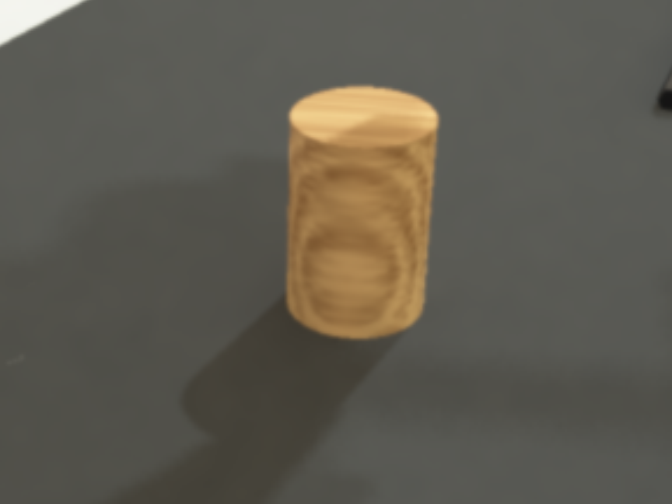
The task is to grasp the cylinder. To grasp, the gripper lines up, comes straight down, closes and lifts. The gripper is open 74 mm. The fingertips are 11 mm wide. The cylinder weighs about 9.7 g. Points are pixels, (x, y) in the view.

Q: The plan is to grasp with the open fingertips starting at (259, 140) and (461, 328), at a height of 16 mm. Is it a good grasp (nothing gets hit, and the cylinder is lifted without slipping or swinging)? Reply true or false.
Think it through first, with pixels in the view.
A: Way in: clear.
The fingers overlap it by 20 mm from their tips.
Width at the pads: 23 mm
Once gripped, the pads press on it head-on.
Weight: about 9.7 g
Center of mass: (358, 212), 1 mm horizontally from the middle of where it's gripped
The pads can hold that.
Answer: true
